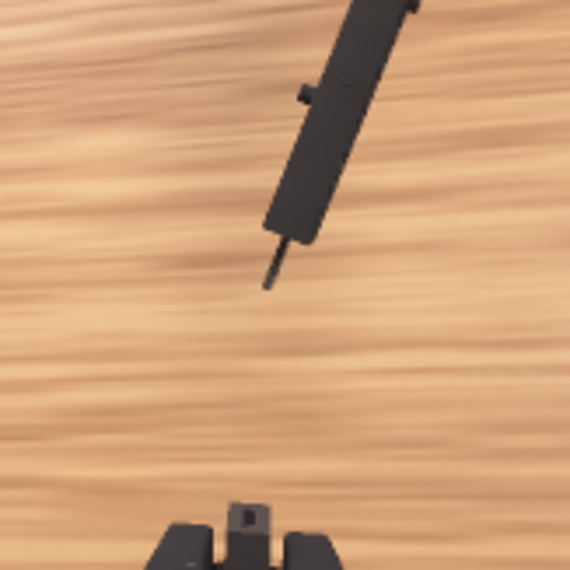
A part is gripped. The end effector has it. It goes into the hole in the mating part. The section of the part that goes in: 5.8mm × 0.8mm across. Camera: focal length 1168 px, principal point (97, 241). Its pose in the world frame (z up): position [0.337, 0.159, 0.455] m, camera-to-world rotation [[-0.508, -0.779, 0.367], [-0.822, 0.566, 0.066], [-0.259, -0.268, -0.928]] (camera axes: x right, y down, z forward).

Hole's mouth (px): (249, 517)
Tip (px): (267, 287)
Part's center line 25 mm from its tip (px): (364, 47)
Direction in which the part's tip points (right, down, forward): [-0.35, 0.93, 0.13]
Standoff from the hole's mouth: 22.5 mm
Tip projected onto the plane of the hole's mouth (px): (257, 512)
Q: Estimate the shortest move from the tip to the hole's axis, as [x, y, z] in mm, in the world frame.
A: [-0.2, 0.8, 2.0]
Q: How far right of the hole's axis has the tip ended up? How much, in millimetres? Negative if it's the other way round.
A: 0.8
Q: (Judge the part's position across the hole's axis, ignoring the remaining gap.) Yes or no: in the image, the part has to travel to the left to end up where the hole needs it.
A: Yes
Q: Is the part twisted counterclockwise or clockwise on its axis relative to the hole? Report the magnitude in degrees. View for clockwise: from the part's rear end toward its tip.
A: Unclear from this view: somewhere between 19° clockwise and 9° counterclockwise. I'd look again from closer, or from another side.
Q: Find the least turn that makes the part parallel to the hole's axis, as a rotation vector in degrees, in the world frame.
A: [-5, 3, 18]
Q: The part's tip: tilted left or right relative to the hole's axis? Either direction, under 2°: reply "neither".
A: Left
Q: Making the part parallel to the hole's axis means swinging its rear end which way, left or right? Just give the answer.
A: Left
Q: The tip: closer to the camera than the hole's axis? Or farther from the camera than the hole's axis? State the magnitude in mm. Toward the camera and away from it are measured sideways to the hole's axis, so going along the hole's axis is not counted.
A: Farther, 2.0 mm
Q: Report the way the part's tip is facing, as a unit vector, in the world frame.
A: [-0.50, 0.82, -0.28]
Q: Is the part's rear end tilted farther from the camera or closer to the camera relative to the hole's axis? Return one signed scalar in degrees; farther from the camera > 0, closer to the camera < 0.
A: -2
